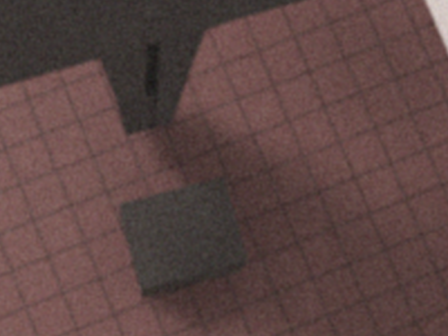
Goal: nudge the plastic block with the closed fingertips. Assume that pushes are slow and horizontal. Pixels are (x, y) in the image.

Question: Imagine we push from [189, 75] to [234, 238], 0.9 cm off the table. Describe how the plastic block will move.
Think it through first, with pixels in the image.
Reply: In the image, it goes mostly down.
The center of mass is at [182, 239].
The push's line passes right of the center of mass.
Pushing down, right of the center of mass, turns it clockwise.
Answer: It slides, and turns clockwise by about 45° (seen from above).
